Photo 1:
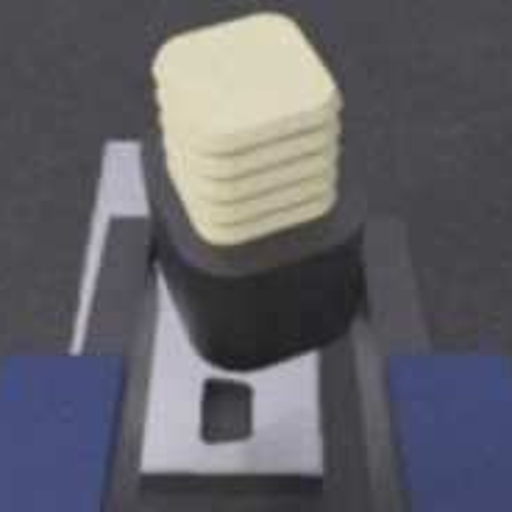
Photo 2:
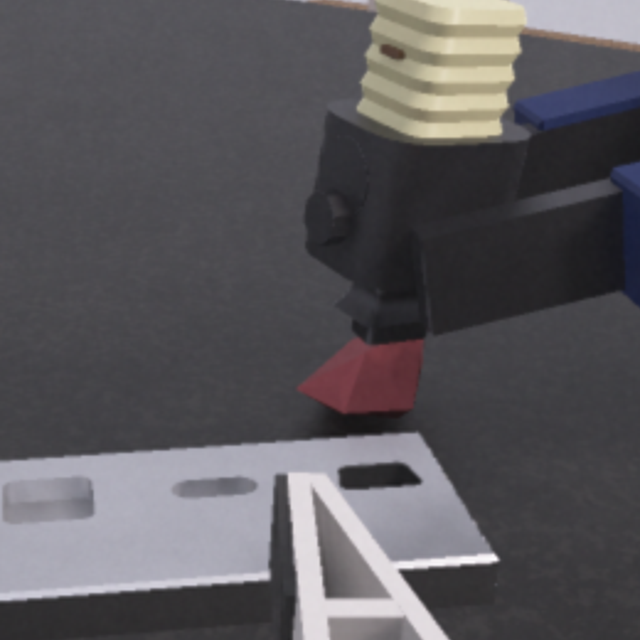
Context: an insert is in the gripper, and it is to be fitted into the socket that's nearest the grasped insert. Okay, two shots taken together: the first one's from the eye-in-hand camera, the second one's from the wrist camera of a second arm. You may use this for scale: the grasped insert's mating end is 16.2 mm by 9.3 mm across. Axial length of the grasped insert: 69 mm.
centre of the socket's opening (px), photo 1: (227, 410)
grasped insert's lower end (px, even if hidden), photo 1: (257, 329)
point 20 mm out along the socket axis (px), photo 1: (226, 355)
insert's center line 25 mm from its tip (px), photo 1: (253, 253)
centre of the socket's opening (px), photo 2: (377, 475)
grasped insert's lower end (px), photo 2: (386, 334)
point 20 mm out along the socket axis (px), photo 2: (382, 393)
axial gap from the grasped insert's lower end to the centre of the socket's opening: 31.1 mm
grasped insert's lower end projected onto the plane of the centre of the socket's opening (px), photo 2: (378, 462)
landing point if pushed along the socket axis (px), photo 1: (254, 416)

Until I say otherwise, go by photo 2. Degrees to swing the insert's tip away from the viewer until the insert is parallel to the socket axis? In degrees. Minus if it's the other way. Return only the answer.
-1

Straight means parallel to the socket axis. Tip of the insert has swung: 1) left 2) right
1

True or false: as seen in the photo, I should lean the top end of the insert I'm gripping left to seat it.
True

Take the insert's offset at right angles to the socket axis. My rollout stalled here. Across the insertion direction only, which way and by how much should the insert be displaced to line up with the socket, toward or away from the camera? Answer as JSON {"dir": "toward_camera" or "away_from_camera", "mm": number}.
{"dir": "toward_camera", "mm": 6.6}

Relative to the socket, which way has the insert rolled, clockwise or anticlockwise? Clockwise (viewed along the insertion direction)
anticlockwise

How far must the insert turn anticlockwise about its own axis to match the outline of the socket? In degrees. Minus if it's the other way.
-22

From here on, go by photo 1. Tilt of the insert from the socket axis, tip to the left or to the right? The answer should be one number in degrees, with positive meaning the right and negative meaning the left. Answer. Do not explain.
3

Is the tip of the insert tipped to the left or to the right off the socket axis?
right
